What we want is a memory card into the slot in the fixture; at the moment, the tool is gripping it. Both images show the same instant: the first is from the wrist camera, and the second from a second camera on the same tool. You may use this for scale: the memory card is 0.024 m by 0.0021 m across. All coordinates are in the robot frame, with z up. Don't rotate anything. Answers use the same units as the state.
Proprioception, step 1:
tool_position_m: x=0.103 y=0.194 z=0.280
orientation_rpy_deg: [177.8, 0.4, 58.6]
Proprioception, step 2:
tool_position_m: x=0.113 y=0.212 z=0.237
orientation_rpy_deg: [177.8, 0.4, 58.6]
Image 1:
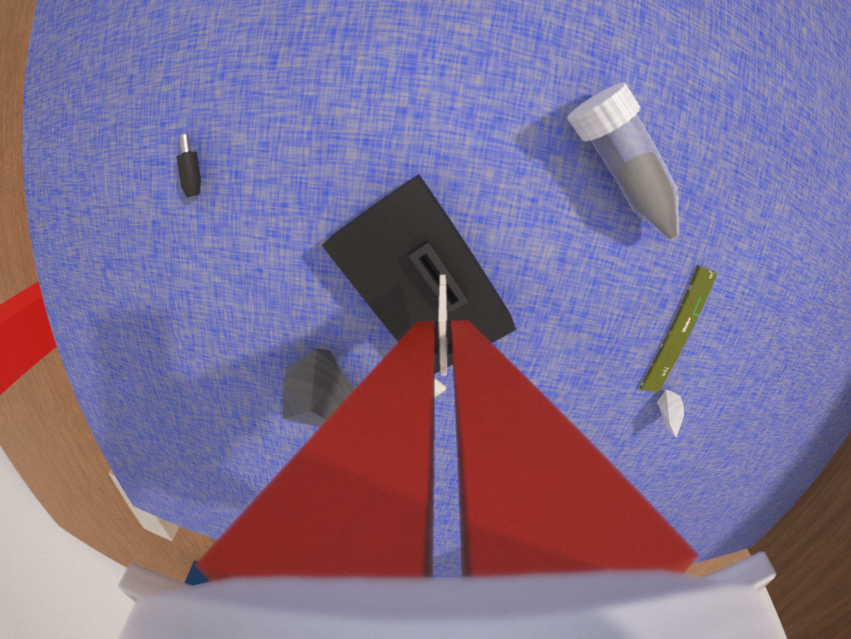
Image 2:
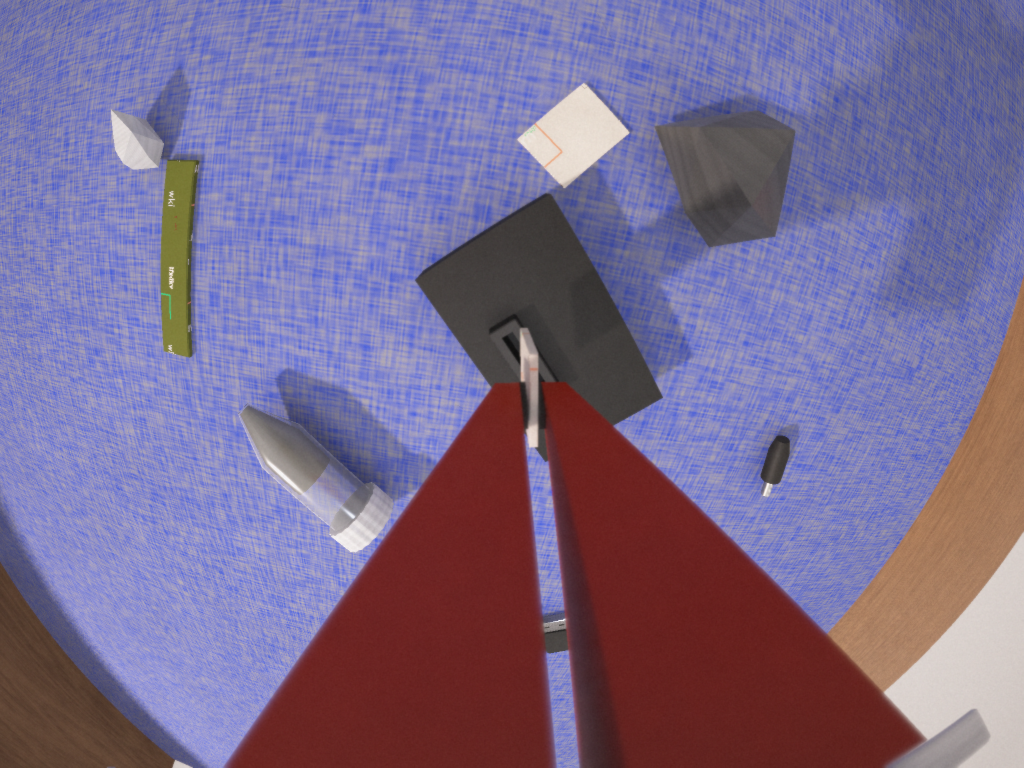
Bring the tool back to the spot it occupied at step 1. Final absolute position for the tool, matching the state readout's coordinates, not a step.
x=0.103 y=0.194 z=0.280
